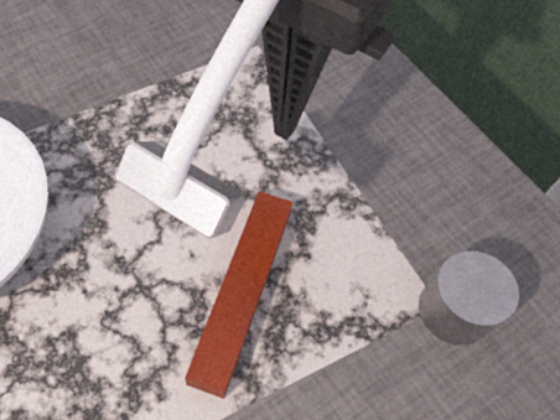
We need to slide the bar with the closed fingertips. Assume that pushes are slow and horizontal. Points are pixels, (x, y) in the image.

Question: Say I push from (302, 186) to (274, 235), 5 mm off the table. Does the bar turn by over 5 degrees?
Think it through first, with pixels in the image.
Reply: In the image, it goes mostly down.
The center of mass is at (242, 289).
The push's line passes through the center of mass.
Pushing down, through the center of mass, slides it with almost no turn.
Answer: No
